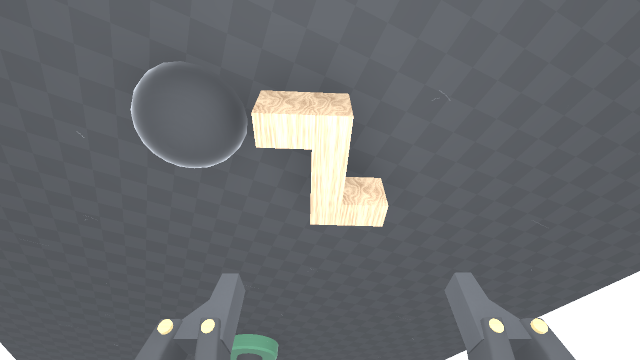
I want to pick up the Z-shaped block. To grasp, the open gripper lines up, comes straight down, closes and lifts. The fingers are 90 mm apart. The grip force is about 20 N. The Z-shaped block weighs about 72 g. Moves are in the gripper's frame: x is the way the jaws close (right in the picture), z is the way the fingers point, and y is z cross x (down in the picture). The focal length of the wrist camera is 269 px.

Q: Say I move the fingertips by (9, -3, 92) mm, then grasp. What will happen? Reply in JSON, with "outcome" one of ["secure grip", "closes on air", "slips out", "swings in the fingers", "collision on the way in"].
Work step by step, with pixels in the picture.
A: Open fingertips: (283, 155) and (414, 154)
Their height above the table: 18 mm
Way in: clear.
The fingers overlap it by 15 mm from their tips.
Width at the pads: 23 mm
Once gripped, the pads press on it head-on.
Weight: about 72 g
Center of mass: (327, 165), 10 mm horizontally from the middle of where it's gripped
The pads can hold that.
Answer: {"outcome": "secure grip"}
